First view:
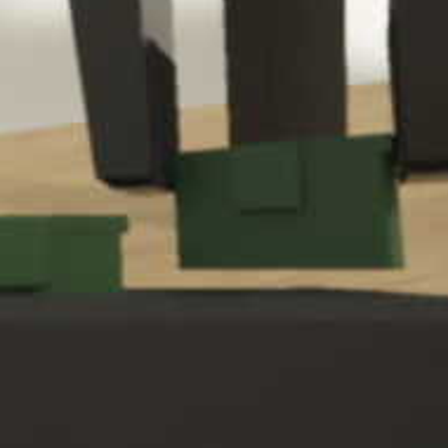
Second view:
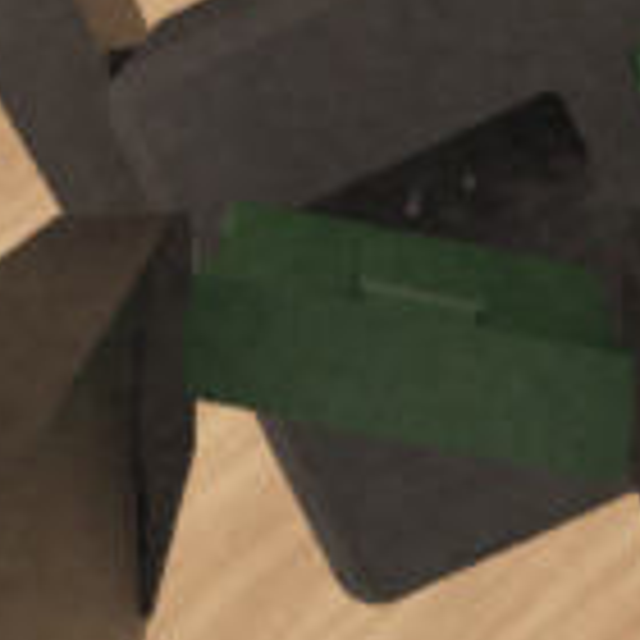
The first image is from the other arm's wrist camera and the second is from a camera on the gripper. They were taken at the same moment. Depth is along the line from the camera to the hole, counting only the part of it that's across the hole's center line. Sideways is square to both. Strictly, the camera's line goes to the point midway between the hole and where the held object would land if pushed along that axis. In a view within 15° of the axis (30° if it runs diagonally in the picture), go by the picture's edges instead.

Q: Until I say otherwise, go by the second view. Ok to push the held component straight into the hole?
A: No. Twist the held component 36° counterclockwise, as seen from its rear end. Move the held component 0.1 cm right and 0.3 cm to the near side. Then push it straight in.

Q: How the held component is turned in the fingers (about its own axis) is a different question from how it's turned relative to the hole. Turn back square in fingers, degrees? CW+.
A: -11°

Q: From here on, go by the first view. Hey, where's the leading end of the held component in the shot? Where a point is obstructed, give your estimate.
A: (285, 270)

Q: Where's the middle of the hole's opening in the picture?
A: (277, 292)

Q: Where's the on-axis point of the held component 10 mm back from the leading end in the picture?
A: (279, 185)

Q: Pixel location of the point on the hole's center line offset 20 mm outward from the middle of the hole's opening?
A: (265, 119)

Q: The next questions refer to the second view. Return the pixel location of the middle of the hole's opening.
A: (413, 216)

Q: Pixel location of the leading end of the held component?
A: (404, 282)

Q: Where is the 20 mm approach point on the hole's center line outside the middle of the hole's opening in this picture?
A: (419, 335)

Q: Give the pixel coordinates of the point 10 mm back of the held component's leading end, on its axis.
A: (405, 344)

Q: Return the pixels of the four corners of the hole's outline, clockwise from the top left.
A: (222, 244), (556, 85), (607, 187), (272, 345)

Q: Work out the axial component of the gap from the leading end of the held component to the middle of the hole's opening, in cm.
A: 0.3

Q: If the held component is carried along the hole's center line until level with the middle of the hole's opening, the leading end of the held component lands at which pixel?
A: (403, 268)

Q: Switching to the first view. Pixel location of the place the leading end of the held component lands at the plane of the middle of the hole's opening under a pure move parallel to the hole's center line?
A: (287, 291)
